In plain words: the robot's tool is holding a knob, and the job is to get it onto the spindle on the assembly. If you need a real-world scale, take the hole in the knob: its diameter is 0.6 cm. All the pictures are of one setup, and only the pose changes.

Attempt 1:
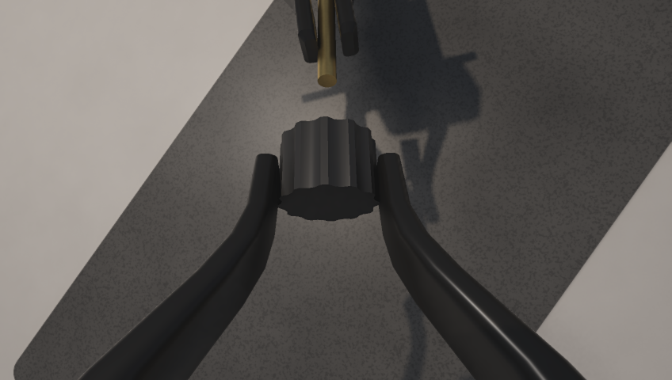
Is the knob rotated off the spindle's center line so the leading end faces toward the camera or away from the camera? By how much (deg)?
0°

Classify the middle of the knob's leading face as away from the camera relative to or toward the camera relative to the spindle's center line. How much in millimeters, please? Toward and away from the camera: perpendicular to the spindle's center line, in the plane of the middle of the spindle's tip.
0.0 mm

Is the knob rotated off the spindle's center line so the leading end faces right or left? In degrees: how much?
0°

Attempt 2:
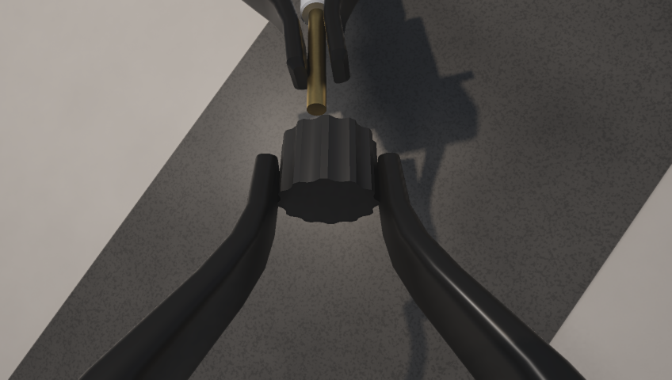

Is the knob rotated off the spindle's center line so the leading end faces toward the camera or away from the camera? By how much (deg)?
Away, 3°

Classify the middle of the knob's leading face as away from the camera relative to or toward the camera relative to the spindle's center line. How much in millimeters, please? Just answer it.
Away, 0.9 mm

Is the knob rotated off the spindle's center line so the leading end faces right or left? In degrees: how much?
Right, 2°

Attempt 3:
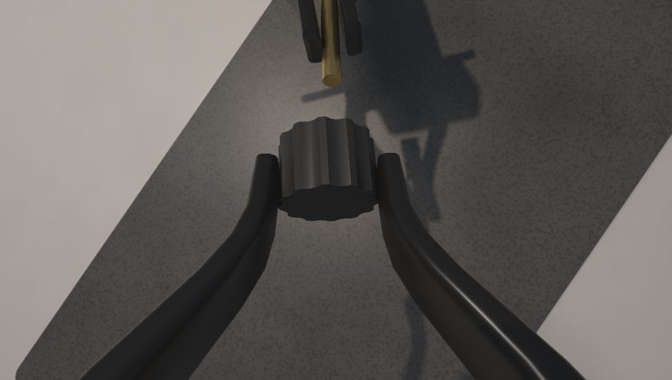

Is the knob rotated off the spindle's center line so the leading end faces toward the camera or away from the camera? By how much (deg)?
0°

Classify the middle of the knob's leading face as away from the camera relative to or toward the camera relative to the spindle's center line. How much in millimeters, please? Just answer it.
Toward, 0.1 mm

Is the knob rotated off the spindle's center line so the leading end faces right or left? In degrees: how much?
Left, 1°

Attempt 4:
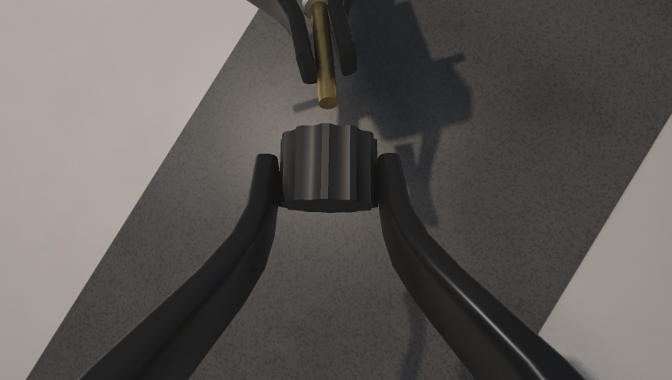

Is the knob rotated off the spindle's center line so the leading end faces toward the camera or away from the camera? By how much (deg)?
Toward, 12°

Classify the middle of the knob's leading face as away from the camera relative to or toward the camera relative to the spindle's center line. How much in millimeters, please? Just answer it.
Toward, 2.9 mm

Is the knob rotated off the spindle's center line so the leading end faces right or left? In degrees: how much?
Right, 6°

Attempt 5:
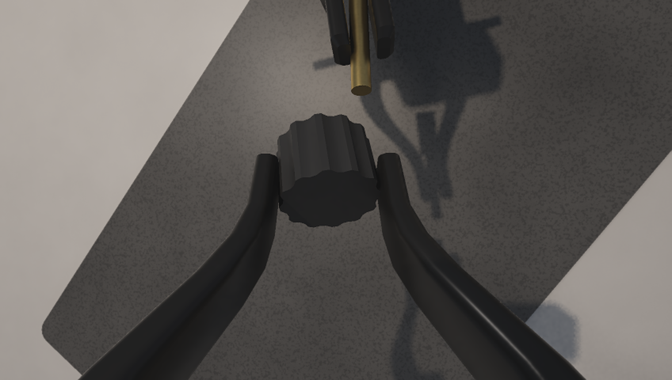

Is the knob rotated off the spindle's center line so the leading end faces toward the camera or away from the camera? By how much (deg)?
Away, 20°

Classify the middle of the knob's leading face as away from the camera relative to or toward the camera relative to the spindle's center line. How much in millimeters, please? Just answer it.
Away, 3.1 mm

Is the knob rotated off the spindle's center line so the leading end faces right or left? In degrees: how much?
Left, 7°
